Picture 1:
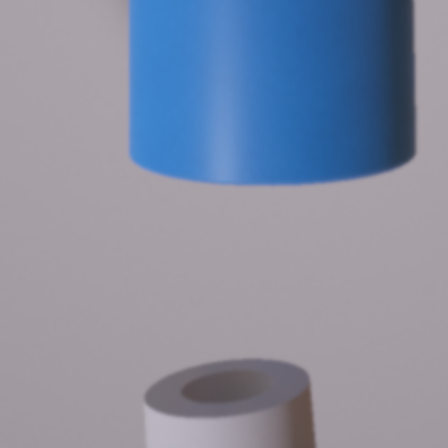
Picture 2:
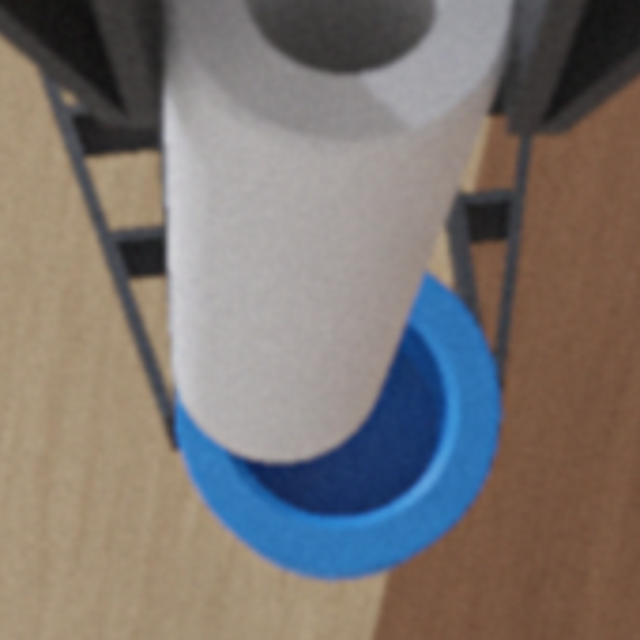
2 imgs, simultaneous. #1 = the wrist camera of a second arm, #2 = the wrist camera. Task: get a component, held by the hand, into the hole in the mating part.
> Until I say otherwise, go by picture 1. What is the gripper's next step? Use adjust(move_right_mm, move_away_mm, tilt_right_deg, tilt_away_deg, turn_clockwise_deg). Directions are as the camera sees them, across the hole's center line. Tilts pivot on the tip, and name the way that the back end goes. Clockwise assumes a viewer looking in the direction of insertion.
adjust(6.4, 2.3, -4, 7, 0)
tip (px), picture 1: (227, 385)
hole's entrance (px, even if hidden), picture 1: (273, 151)
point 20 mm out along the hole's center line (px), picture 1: (274, 298)
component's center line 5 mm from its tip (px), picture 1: (230, 426)
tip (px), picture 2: (278, 356)
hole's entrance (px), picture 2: (338, 404)
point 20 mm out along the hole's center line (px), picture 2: (340, 384)
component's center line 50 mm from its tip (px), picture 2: (306, 196)
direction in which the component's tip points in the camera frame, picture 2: [-0.06, 0.40, 0.92]
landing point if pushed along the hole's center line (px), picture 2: (284, 389)
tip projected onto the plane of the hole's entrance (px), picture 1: (226, 155)
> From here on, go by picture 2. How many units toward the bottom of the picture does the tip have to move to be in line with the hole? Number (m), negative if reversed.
+0.0018
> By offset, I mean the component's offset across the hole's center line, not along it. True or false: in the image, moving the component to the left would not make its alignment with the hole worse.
False
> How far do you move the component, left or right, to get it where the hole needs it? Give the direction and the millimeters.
6.6 mm right
